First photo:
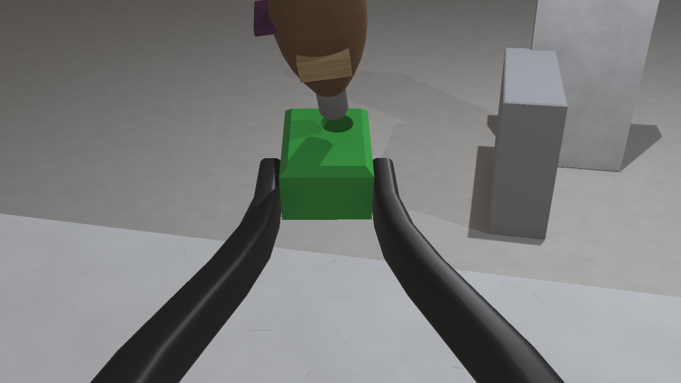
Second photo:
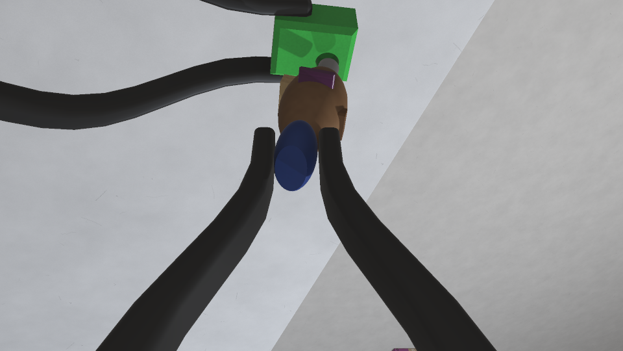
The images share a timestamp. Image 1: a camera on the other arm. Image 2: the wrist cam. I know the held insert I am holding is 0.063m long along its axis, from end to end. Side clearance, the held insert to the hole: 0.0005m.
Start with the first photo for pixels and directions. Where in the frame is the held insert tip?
[333, 109]
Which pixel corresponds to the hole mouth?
[336, 123]
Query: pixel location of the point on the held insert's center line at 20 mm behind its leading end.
[324, 49]
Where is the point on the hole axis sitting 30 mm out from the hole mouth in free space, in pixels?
[337, 15]
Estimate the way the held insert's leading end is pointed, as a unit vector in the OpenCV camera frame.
[0.10, 0.59, 0.80]
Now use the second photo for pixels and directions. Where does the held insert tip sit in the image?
[328, 67]
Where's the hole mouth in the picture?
[327, 62]
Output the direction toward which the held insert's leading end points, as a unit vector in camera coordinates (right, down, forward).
[0.19, -0.59, 0.78]
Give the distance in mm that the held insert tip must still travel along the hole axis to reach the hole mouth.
4.1 mm
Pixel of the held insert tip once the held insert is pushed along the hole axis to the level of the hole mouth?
[328, 61]
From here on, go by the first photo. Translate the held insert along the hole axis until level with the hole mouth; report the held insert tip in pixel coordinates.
[333, 122]
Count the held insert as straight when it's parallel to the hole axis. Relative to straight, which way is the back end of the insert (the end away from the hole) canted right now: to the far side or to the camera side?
Camera side
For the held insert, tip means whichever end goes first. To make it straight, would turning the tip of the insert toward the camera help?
Yes
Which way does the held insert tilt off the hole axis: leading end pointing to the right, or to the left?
right
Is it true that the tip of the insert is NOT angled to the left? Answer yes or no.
yes
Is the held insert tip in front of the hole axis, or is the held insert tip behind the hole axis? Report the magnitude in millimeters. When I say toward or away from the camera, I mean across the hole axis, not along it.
0.3 mm behind
